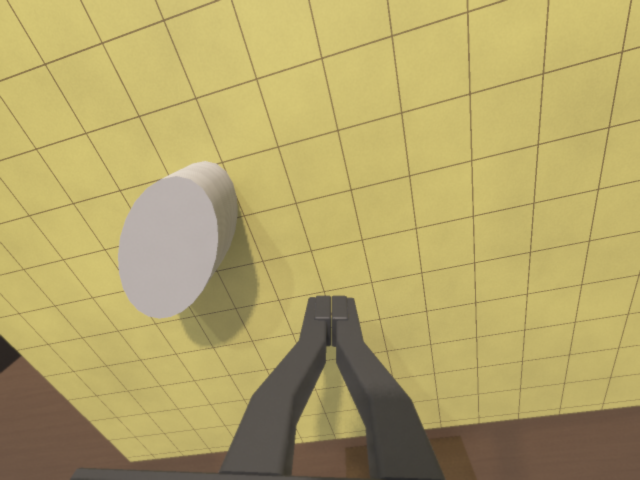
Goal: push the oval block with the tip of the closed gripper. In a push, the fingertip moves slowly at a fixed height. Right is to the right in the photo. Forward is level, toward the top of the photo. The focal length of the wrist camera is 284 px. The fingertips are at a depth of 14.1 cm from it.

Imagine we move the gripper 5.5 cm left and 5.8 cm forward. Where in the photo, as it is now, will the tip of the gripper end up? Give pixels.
(199, 195)

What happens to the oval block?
It slides, and turns counterclockwise by about 40° (seen from above).

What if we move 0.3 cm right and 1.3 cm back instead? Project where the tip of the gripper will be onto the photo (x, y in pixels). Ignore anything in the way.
(335, 329)
